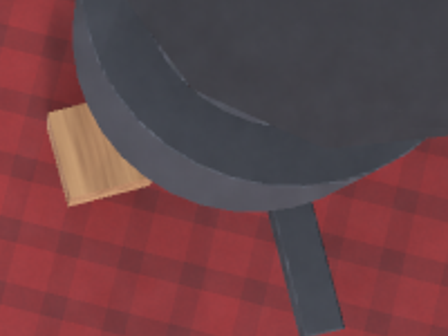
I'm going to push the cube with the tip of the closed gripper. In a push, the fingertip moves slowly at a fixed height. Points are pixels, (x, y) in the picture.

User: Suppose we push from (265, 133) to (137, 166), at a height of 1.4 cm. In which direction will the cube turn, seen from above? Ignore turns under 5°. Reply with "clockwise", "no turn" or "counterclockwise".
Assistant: clockwise
